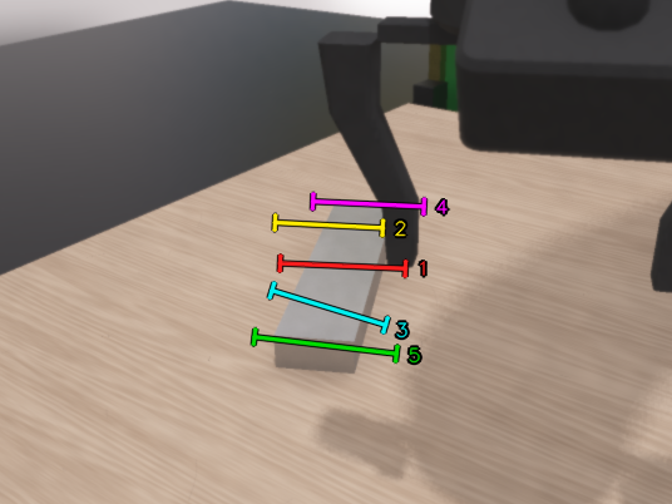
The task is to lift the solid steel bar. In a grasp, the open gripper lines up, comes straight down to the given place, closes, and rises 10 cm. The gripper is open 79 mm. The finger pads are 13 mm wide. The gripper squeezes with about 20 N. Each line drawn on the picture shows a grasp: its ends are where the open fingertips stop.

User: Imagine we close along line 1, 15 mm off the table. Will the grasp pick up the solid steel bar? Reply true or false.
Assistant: true
